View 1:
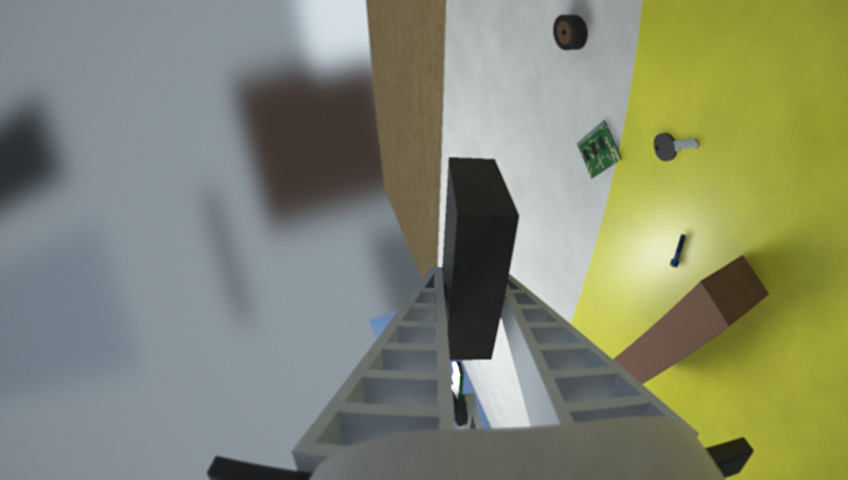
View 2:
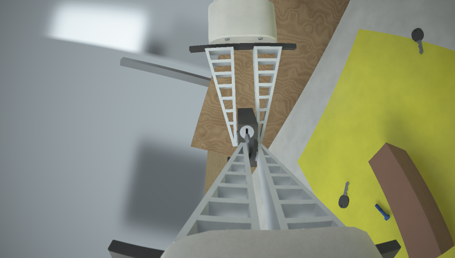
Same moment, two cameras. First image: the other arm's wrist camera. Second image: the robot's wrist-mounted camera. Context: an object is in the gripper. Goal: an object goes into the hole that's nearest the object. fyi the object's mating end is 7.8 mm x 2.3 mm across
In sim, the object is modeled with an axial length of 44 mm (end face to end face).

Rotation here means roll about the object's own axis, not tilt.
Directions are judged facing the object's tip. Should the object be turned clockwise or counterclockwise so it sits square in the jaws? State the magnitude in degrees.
14° clockwise
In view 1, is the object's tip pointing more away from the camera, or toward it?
toward
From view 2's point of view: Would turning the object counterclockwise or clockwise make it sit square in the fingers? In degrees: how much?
14° counterclockwise
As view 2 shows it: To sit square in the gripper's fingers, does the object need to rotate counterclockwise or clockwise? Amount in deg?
14° counterclockwise
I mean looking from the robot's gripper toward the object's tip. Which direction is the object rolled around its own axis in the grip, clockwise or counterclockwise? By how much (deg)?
14° clockwise
